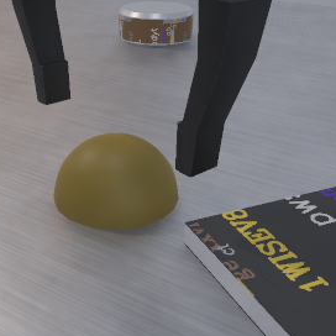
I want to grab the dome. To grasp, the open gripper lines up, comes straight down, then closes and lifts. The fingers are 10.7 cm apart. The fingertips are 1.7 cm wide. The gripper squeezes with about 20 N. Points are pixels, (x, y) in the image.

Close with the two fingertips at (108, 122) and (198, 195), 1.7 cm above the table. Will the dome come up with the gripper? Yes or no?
No
